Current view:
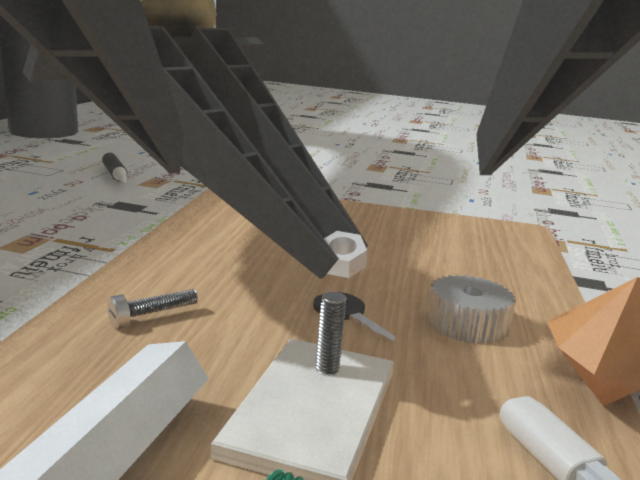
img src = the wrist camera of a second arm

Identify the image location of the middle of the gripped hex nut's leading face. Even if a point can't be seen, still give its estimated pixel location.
[342, 262]

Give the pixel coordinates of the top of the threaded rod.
[334, 296]

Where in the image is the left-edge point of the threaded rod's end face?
[322, 295]

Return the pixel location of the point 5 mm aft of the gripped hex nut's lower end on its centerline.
[342, 252]

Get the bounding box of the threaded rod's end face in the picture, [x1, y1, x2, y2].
[322, 291, 346, 302]

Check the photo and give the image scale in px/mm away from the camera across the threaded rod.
1.1

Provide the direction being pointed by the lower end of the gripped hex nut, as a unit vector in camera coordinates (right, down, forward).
[0.02, 0.78, 0.63]

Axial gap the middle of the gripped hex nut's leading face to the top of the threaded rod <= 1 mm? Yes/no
No

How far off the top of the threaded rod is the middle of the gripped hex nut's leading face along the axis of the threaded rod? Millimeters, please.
14.3 mm

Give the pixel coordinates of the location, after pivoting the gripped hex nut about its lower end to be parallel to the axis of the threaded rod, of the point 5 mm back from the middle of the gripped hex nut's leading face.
[344, 250]

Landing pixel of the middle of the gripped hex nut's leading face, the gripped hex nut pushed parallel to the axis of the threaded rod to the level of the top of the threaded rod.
[339, 296]

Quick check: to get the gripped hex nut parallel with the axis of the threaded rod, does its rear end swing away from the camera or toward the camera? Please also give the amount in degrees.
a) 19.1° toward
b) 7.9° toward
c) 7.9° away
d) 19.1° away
d

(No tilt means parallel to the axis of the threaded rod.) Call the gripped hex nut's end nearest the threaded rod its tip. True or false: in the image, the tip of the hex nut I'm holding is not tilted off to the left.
True
